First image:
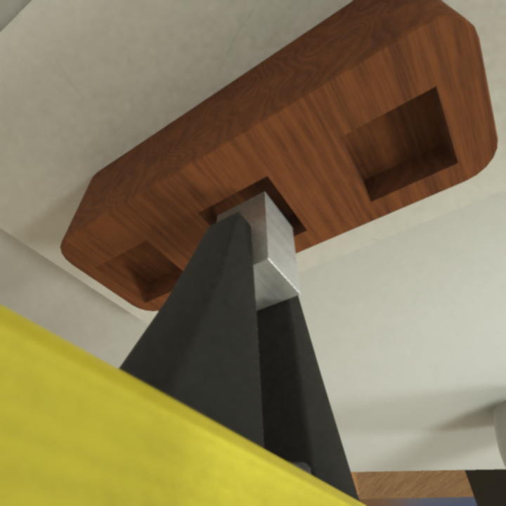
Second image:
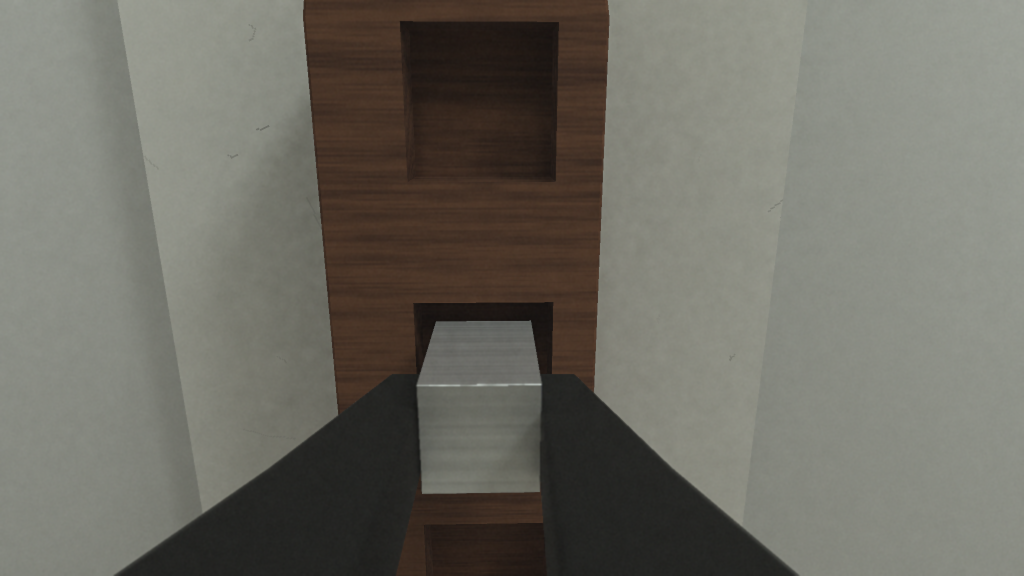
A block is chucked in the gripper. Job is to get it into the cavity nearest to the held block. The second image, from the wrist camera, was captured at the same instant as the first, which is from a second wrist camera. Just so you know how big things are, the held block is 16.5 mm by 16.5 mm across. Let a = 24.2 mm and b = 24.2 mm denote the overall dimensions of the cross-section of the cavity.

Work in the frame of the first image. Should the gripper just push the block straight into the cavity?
Yes. It's lined up and straight, so guide it straight in.

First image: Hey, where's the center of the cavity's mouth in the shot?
(253, 222)

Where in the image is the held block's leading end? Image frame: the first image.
(255, 221)

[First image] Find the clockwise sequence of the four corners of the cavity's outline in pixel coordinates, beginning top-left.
(197, 213), (267, 175), (307, 230), (242, 259)

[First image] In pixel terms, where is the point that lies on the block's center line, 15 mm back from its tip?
(256, 257)

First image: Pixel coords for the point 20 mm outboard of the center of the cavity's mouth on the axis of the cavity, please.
(254, 271)

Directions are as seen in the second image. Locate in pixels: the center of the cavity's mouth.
(484, 367)

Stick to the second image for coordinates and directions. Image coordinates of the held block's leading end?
(484, 364)

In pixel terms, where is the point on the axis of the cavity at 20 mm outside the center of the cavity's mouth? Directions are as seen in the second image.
(481, 422)

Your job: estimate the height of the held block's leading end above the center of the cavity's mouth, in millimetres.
0.2

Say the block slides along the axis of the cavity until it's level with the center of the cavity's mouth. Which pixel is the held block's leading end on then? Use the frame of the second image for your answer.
(484, 364)

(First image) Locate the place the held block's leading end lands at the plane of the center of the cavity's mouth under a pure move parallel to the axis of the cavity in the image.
(255, 221)
